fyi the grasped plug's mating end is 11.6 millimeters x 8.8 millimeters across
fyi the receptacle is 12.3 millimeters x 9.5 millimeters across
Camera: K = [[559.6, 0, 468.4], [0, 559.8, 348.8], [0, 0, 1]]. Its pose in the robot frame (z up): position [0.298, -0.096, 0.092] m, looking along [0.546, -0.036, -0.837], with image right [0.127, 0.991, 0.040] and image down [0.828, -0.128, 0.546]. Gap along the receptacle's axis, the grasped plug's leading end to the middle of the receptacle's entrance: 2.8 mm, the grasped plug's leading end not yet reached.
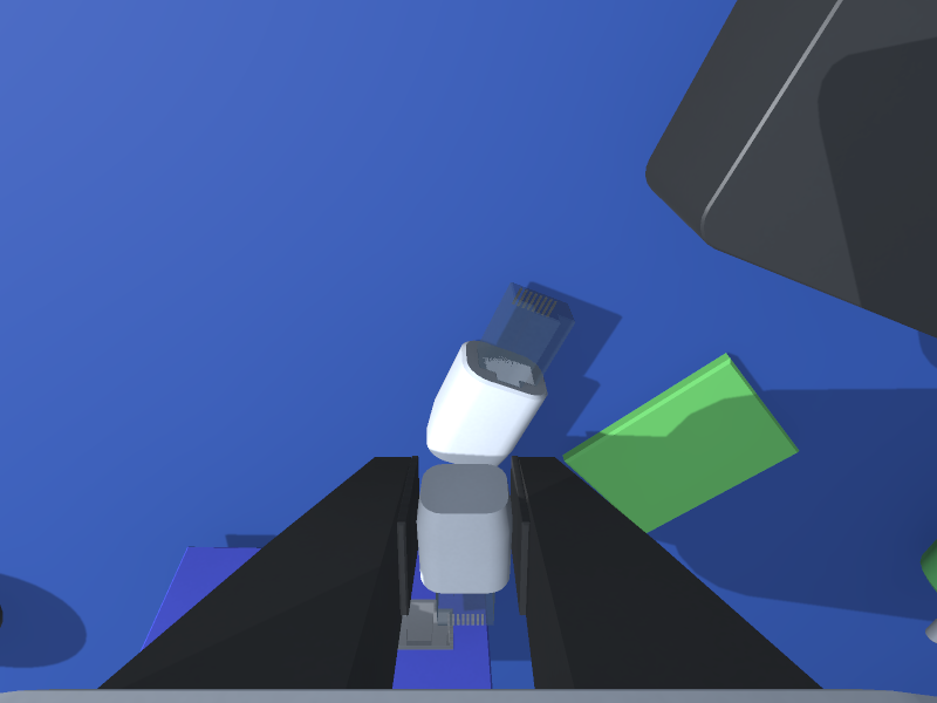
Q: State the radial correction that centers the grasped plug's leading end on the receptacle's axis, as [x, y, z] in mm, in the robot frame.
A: [-1.9, -9.3, 2.2]
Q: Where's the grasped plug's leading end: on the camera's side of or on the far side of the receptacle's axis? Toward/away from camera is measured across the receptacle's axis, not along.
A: far side
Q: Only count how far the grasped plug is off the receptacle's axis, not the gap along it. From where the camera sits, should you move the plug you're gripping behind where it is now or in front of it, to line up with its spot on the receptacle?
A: In front
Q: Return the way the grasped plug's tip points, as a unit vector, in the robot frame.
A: [0.99, -0.13, 0.03]
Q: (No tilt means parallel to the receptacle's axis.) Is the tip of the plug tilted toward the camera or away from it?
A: toward
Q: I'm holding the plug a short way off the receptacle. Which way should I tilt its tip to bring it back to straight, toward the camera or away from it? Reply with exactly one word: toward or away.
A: away
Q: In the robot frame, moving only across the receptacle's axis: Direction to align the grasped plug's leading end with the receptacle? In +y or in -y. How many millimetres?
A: -y, 9.3 mm
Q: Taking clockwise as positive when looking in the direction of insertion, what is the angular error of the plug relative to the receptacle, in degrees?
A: 2°
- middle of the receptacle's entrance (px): [419, 628]
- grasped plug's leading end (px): [465, 611]
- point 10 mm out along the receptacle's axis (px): [421, 600]
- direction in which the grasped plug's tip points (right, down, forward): [0.00, 0.86, 0.52]
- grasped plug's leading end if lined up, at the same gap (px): [420, 620]
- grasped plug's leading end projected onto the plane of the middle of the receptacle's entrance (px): [464, 619]
